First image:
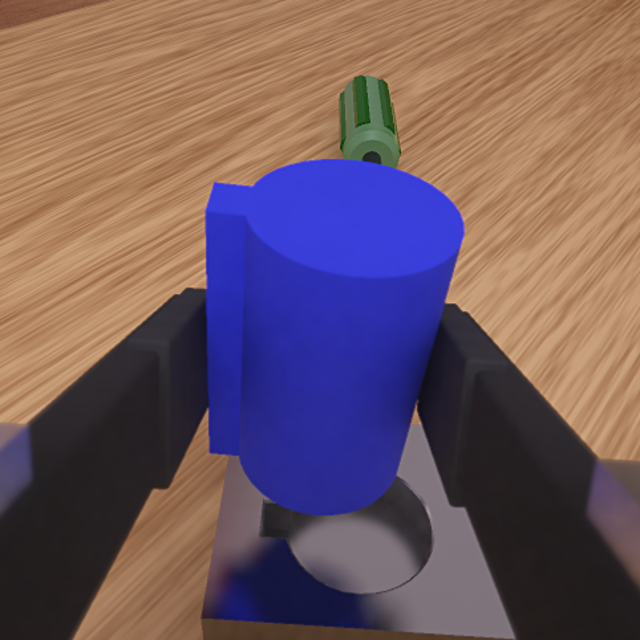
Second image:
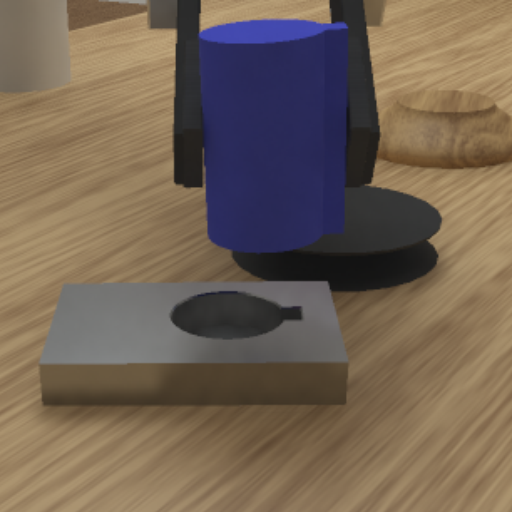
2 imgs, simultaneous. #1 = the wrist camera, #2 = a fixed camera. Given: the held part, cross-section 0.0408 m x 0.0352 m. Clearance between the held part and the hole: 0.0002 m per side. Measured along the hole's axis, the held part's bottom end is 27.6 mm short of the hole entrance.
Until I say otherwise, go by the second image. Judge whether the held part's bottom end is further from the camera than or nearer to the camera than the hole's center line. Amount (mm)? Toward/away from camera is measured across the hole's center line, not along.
0.0 mm
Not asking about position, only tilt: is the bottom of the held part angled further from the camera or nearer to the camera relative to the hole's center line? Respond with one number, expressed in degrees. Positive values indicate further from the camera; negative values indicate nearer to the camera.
0
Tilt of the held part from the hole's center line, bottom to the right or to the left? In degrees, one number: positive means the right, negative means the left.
2
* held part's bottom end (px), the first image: (319, 446)
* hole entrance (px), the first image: (359, 524)
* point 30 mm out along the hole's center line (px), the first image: (373, 445)
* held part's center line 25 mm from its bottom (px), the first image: (332, 363)
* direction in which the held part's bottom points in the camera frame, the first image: [-0.10, 0.73, 0.68]
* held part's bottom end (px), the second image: (265, 231)
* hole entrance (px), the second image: (227, 314)
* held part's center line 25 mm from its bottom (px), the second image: (264, 150)
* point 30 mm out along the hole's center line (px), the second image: (227, 224)
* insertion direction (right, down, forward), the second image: [0.03, 0.87, 0.49]
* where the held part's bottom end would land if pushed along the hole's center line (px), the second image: (263, 314)
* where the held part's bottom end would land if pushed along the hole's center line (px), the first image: (312, 519)
